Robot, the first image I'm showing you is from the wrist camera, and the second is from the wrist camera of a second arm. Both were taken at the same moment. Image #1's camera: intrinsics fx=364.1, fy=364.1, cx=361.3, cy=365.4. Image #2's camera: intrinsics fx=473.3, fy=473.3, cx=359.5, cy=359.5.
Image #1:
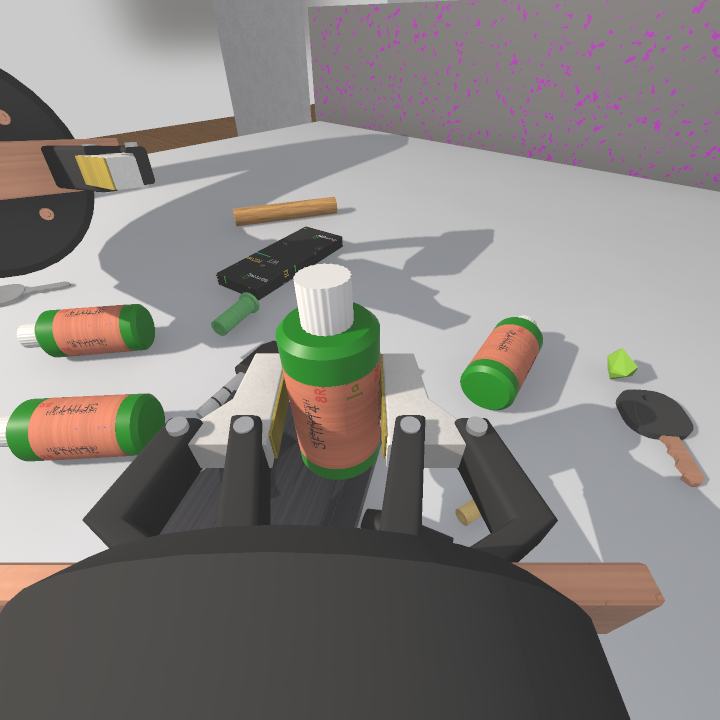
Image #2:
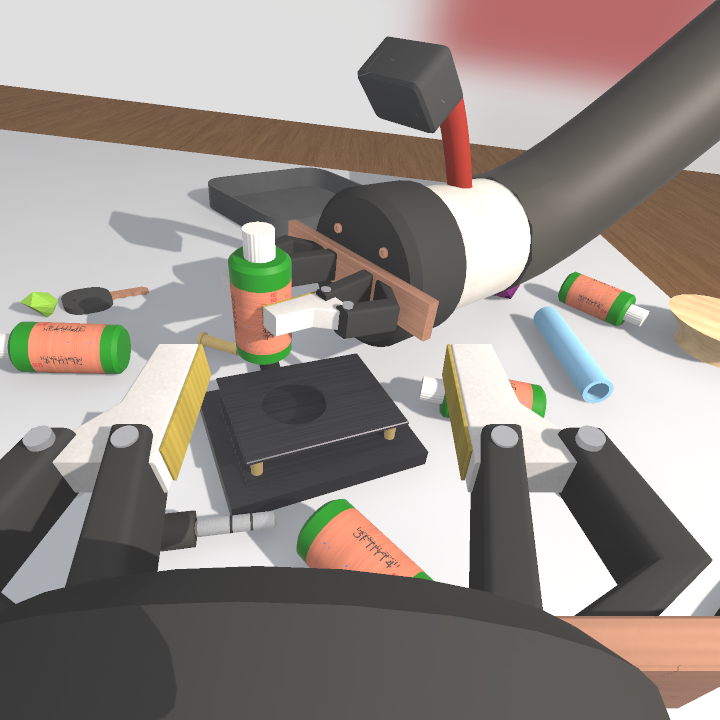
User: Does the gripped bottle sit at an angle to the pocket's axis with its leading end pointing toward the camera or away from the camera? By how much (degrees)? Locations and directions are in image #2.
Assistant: Away, 3 degrees

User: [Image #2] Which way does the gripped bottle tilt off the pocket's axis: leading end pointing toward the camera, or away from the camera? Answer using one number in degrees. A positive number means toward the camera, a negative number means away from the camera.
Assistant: -3

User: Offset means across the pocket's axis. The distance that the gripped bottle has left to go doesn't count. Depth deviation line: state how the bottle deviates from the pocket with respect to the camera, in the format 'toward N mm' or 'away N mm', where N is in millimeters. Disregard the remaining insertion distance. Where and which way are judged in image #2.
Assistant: away 24.8 mm

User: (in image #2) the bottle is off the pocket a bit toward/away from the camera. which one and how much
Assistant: away, 24.8 mm

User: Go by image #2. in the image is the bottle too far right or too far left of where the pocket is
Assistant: too far left

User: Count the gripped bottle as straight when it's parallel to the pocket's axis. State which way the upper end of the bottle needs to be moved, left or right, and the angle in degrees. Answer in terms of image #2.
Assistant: Right, 2 degrees

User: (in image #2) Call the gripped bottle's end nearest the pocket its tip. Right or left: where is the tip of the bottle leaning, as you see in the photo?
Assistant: right
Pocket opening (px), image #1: (262, 462)
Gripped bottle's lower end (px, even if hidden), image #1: (341, 449)
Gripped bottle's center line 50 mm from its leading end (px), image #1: (327, 320)
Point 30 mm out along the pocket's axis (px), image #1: (244, 407)
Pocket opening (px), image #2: (294, 402)
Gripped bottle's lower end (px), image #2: (264, 350)
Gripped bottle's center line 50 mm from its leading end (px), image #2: (259, 255)
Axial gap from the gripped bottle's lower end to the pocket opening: 11.2 mm
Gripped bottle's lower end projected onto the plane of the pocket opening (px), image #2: (264, 368)
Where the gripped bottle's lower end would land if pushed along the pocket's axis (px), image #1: (342, 467)

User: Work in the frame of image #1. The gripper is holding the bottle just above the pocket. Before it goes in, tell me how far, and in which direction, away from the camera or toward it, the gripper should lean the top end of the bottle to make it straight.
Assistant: 4 degrees, toward the camera

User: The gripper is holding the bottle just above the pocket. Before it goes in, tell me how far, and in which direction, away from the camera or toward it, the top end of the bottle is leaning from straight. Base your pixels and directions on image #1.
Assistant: 4 degrees, away from the camera

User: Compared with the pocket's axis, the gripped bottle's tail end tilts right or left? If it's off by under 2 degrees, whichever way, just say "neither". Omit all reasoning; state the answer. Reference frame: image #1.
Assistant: neither
